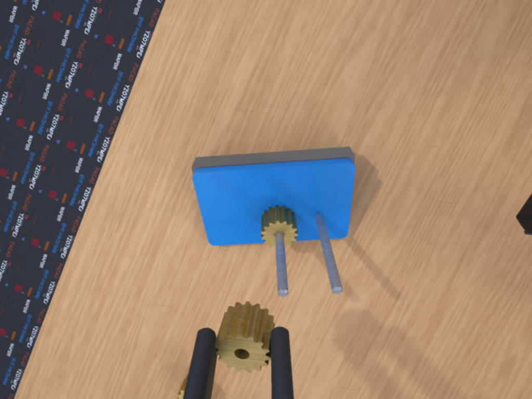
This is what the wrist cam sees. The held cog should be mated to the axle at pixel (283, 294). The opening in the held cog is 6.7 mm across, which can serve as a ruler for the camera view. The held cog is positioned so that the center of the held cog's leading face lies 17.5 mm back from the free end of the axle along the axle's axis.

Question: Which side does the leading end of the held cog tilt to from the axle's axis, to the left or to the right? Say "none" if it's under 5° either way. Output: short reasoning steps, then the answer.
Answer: Leading end at (249,320)
10 mm back along its center line: (245,338)
If it were straight, that would be at (248,340)
The difference has a component of 3.0 px to the left
At about 2.23 px/mm, that's 3.0 / 2.23 = 1.3 mm
Its rear end leans asin(1.3 / 10) = 7° that way, so its leading end points to the right
So: right
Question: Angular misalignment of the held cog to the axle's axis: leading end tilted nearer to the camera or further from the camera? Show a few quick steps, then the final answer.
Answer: If it were straight, the held cog would be seen about 58° from end-on
It's seen about 50° from end-on
Its rear end leans 58 - 50 = 8° nearer to the camera, so its leading end points further from the camera
So: further
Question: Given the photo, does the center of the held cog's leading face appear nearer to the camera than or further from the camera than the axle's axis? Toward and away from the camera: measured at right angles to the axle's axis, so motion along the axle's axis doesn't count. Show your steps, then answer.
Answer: Leading end at (249,320), axle at (283,294)
Gap along the axis ≈ 17.5 mm
Pushed straight on, it lands at (250,289)
Its miss has a component of 5.3 px nearer to the camera
Scale that way ≈ 1.19 px/mm
Offset = 5.3 / 1.19 = 4.5 mm
So: nearer
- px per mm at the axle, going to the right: 1.9
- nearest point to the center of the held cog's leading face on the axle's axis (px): (285,325)
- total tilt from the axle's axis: 12°
